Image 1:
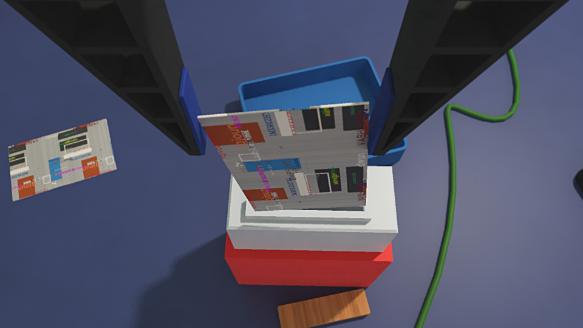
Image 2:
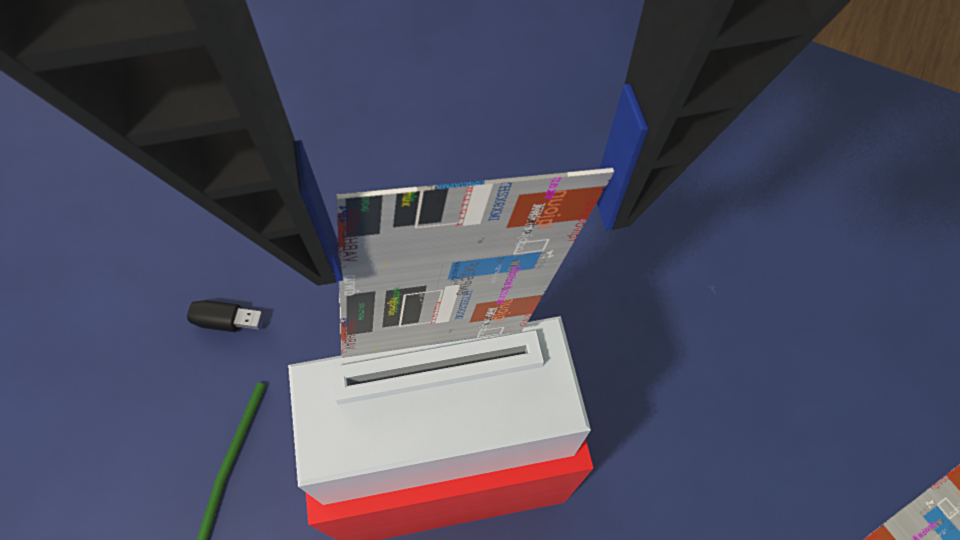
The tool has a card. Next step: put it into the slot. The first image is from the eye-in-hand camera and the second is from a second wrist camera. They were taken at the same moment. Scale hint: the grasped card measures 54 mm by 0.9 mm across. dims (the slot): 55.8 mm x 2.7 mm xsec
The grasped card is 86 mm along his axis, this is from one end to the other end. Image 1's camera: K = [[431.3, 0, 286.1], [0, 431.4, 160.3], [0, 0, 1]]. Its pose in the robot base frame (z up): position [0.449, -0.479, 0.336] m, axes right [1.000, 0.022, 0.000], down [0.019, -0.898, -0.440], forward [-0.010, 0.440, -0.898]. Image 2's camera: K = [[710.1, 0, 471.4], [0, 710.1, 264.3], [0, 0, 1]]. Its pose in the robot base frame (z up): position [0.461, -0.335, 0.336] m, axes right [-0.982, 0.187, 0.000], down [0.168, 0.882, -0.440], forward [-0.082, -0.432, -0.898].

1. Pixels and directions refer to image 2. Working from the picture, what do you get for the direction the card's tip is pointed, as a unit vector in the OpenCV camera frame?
[-0.15, 0.45, 0.88]
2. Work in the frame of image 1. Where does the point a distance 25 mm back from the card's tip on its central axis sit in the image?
(303, 187)
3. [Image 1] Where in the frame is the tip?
(309, 207)
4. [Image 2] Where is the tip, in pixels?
(434, 343)
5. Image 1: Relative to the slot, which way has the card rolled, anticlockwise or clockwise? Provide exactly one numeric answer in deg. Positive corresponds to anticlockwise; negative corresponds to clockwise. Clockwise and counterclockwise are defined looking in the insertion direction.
1.2
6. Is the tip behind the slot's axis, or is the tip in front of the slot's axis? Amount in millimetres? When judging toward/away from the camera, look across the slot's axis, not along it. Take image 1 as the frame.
In front, 3.6 mm
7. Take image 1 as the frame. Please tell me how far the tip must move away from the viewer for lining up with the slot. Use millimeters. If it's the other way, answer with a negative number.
3.6
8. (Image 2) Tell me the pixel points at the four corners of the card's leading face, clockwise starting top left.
(346, 354), (516, 329), (517, 332), (346, 357)
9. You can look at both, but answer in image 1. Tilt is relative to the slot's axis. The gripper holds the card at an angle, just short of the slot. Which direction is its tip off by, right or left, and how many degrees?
Right, 8.7 degrees
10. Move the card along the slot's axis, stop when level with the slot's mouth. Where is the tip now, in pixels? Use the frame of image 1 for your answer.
(308, 214)
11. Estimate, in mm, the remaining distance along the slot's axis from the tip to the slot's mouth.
9.1 mm
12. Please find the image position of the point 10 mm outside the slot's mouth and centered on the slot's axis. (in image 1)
(309, 200)
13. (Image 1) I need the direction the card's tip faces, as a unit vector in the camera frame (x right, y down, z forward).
[0.15, 0.45, 0.88]
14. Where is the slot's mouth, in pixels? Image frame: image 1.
(308, 207)
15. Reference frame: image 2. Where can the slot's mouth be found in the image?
(437, 364)
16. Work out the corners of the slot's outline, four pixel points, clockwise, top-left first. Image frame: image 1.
(253, 203), (363, 205), (363, 210), (253, 208)
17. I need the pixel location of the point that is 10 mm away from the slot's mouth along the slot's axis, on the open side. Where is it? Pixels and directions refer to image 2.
(436, 353)
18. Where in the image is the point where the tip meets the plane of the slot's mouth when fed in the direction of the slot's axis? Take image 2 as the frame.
(435, 353)
